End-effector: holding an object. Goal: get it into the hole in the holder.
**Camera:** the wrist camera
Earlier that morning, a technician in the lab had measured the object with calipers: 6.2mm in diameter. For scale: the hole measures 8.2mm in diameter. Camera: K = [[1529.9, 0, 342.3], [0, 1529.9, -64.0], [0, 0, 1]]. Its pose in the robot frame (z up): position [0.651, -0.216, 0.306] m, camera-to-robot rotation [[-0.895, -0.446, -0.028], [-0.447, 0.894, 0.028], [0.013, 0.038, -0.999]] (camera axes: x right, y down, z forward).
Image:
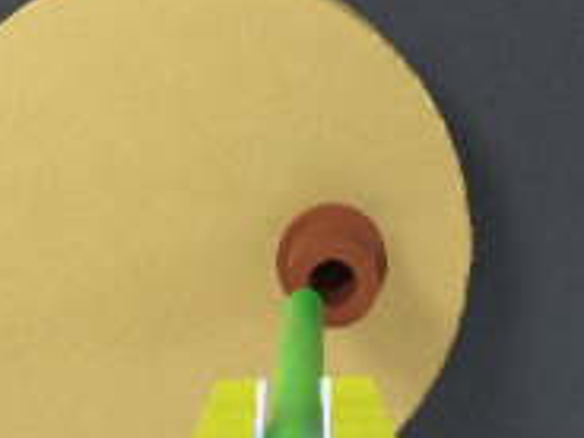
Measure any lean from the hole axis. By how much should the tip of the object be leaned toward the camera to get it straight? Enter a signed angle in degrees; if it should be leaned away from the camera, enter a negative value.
6°
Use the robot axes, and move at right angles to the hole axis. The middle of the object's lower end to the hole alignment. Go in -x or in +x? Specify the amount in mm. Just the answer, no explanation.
-x, 3.0 mm
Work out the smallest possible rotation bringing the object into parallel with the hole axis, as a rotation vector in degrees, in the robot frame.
[-6, -3, 0]
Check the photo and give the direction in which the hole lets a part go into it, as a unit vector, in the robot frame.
[0.00, 0.00, -1.00]
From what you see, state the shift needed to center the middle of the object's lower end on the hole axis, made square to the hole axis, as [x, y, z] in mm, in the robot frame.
[-3.0, -4.1, 0.0]
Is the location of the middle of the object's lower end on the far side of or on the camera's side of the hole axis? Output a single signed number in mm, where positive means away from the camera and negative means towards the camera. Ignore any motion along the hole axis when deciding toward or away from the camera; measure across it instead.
2.3
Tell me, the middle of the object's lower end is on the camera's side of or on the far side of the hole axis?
Far side
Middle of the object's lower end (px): (305, 308)
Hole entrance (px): (332, 283)
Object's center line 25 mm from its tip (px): (302, 337)
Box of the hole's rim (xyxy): [308, 259, 356, 307]
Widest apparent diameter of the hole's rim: 49 px
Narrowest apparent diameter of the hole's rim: 48 px
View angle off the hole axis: 15°
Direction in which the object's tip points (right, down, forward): [-0.01, 0.07, 1.00]
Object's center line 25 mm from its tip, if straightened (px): (302, 356)
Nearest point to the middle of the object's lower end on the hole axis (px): (332, 294)
